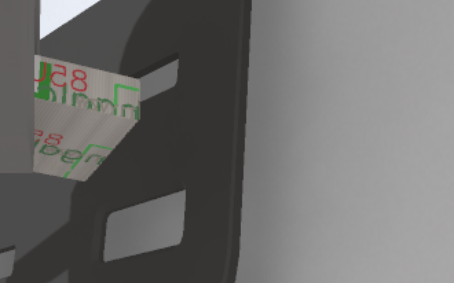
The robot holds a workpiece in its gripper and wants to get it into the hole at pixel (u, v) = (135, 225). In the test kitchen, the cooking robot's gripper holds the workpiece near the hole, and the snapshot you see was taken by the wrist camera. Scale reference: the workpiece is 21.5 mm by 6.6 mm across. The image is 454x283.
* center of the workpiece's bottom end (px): (112, 133)
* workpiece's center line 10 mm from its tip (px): (46, 119)
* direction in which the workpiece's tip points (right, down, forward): [0.91, 0.20, 0.36]
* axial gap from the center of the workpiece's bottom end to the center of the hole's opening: 13 mm
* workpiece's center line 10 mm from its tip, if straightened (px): (52, 114)
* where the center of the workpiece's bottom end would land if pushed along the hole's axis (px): (182, 155)

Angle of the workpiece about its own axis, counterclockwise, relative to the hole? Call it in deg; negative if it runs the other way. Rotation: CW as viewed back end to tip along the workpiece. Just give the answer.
9

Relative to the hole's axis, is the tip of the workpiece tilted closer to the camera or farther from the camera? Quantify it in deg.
closer, 12°

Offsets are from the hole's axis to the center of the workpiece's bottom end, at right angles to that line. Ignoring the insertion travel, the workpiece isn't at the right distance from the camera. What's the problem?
It's too close to the camera.

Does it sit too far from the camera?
No.

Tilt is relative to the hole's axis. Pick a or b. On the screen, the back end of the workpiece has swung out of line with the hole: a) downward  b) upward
a

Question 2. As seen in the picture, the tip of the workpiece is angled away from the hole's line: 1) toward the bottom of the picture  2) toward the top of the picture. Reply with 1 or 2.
2
